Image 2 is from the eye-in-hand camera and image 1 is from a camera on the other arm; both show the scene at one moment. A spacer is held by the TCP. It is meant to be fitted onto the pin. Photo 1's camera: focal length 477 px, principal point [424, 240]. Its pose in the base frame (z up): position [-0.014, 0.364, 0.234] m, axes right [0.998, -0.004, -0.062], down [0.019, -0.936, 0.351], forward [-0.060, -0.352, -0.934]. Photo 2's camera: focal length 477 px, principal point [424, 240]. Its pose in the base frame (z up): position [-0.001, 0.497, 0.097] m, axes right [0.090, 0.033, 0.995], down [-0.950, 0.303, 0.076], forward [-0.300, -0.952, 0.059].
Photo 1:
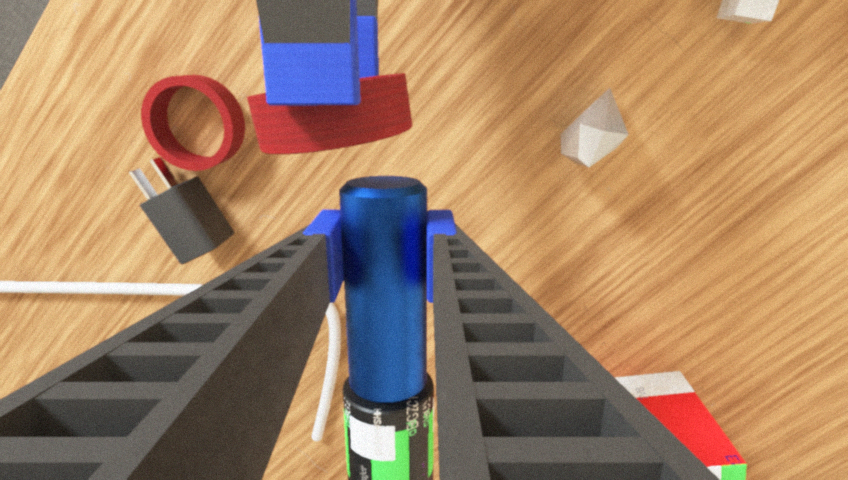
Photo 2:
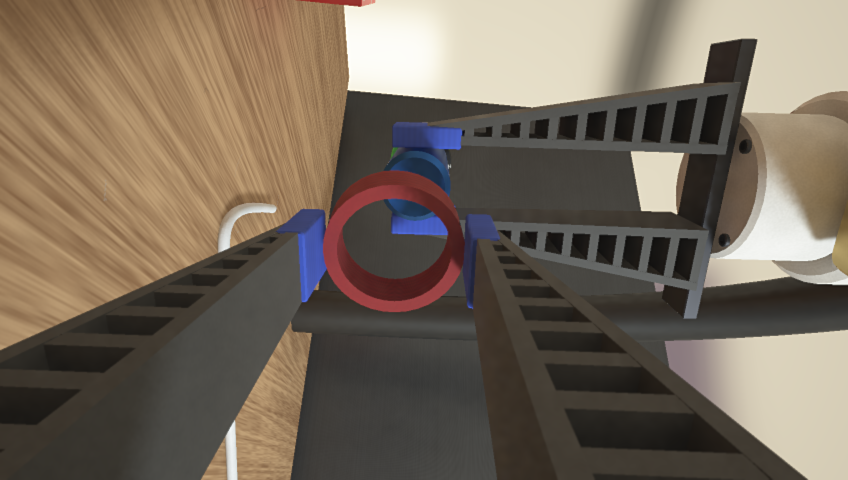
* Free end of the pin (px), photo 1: [383, 181]
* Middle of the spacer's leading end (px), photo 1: [338, 137]
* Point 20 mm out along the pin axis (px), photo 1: [381, 108]
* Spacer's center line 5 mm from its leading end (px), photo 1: [334, 119]
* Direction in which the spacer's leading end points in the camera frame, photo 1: [0.13, 0.92, 0.36]
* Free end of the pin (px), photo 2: [414, 187]
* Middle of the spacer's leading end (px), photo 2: [395, 233]
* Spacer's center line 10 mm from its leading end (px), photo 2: [394, 246]
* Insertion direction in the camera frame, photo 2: [0.03, -0.30, 0.95]
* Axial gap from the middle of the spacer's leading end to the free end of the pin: 11.9 mm
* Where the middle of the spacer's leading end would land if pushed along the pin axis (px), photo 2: [398, 223]
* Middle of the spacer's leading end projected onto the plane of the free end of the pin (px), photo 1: [340, 178]
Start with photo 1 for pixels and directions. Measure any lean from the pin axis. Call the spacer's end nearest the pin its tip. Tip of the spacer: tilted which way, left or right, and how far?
8° to the right
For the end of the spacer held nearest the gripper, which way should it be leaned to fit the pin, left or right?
right
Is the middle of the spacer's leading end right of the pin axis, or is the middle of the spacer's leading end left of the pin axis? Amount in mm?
12.3 mm left
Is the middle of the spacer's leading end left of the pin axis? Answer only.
Yes
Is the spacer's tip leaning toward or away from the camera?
It's leaning away from the camera.
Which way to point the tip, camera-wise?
Toward the camera.
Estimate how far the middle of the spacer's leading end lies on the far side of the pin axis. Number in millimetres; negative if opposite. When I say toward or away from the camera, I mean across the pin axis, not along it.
7.5
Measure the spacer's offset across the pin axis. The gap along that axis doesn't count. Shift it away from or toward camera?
Toward
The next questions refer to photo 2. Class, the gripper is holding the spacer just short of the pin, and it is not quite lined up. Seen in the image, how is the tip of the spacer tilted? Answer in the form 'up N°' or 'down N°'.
up 8°
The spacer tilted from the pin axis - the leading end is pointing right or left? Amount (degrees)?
4° left
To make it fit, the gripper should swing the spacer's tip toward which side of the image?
Right
